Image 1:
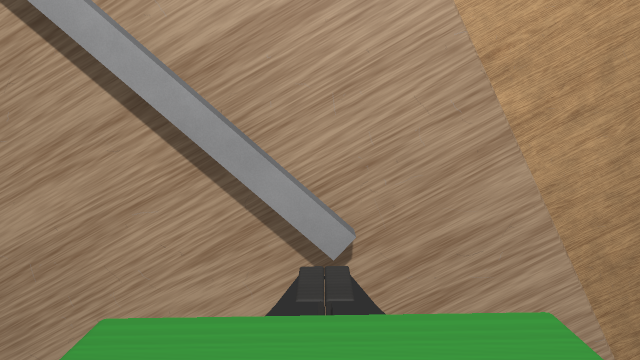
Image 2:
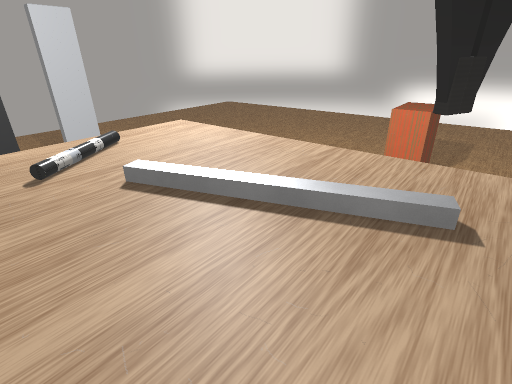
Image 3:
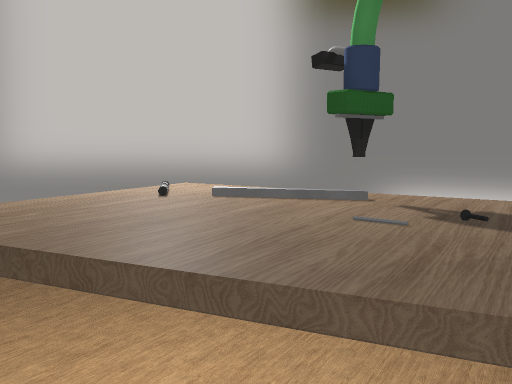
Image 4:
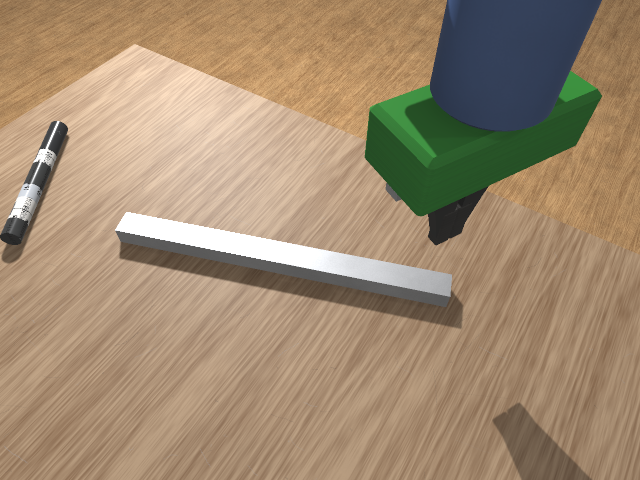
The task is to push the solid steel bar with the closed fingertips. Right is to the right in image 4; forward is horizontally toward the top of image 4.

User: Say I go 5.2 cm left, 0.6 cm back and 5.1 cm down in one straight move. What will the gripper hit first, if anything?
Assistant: Nothing
